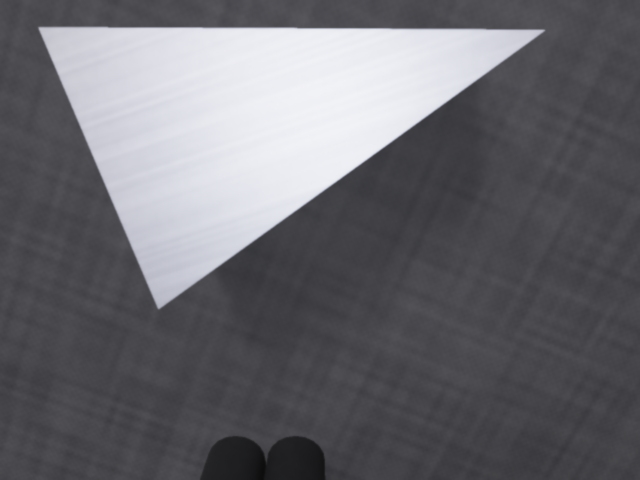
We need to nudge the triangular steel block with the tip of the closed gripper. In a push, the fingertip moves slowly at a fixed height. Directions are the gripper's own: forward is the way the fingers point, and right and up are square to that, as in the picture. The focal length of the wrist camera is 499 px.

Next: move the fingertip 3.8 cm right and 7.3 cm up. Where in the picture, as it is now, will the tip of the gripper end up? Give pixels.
(524, 9)

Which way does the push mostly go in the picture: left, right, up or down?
up

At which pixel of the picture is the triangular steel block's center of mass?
(257, 128)

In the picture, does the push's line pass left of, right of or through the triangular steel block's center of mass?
Right of it

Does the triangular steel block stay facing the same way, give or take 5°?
No.

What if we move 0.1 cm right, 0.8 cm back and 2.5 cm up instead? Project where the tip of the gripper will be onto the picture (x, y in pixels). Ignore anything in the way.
(261, 358)

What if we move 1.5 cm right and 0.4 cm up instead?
(353, 446)
